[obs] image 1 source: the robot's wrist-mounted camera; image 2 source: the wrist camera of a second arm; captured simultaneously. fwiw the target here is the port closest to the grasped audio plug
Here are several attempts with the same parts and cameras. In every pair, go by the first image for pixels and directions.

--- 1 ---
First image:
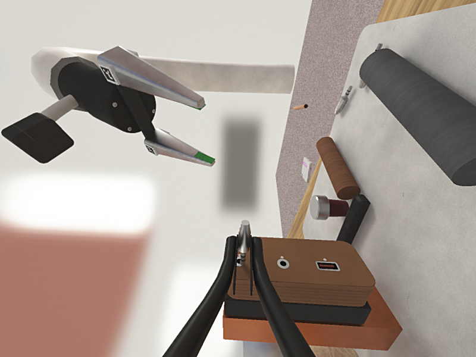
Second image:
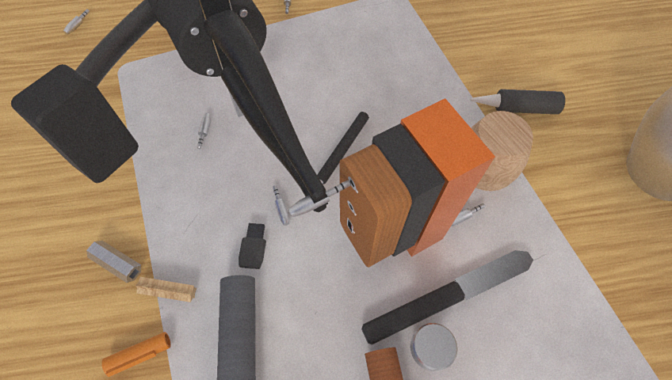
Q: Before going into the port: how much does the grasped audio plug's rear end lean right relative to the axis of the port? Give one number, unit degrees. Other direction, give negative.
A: 1
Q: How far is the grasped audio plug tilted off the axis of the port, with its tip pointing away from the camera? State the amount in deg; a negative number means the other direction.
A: 0
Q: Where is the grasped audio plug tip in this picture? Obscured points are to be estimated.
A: (242, 263)
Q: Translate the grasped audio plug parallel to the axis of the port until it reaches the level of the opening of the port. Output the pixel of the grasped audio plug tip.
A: (242, 263)
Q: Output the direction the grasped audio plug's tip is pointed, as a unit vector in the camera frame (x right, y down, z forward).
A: [-0.04, 0.90, 0.43]
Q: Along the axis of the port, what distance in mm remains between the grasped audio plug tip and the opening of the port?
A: 0 mm

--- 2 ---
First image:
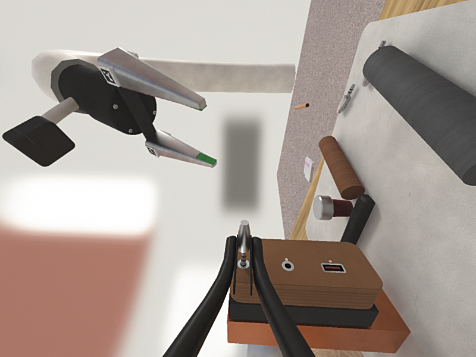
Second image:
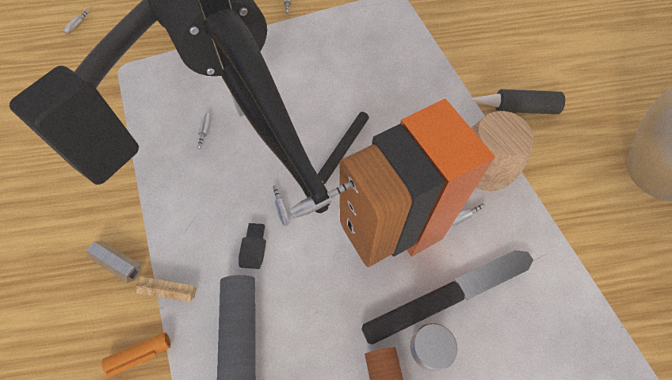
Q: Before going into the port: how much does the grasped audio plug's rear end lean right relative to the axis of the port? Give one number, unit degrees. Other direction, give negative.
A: 0
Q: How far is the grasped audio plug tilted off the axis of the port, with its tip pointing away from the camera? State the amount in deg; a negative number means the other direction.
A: 0
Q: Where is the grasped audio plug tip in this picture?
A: (243, 263)
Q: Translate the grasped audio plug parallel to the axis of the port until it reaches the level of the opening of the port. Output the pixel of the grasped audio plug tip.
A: (243, 263)
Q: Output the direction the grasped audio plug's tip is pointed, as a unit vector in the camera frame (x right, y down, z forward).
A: [-0.01, 0.90, 0.43]
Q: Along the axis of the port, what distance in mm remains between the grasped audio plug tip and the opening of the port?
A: 0 mm

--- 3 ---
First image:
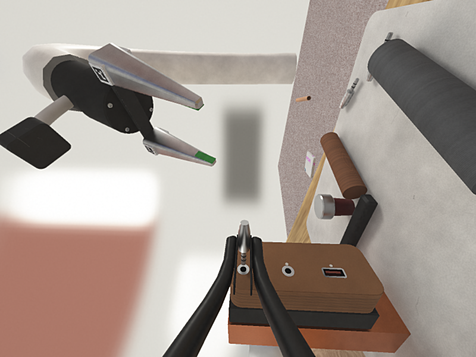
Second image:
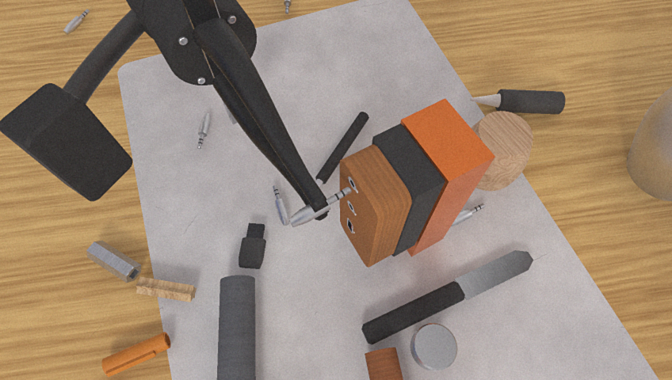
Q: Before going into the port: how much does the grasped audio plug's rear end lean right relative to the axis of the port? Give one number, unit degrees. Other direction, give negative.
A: 1
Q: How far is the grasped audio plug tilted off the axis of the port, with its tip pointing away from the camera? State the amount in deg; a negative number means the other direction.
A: -3
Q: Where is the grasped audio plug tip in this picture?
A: (243, 263)
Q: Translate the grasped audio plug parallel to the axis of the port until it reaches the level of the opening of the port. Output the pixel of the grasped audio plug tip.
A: (243, 266)
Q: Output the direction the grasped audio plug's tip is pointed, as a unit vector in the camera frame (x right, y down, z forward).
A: [-0.01, 0.90, 0.43]
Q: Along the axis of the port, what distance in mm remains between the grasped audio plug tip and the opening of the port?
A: 2 mm

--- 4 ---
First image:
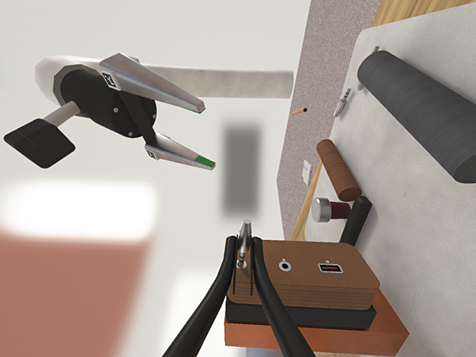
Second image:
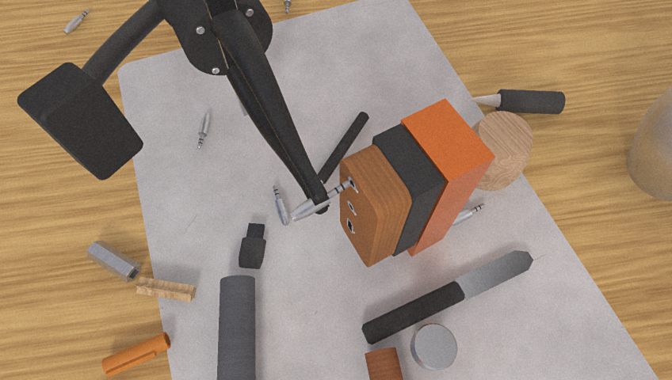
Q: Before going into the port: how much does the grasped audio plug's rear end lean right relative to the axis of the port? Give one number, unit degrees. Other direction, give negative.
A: 5
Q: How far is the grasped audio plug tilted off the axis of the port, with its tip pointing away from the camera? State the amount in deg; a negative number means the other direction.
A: -2
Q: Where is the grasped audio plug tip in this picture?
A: (240, 264)
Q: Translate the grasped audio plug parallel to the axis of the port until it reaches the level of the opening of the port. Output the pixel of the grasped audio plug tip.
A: (240, 265)
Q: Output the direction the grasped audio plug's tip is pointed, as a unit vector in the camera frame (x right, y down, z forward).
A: [-0.10, 0.93, 0.37]
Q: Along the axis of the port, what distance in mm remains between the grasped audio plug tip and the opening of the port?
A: 1 mm
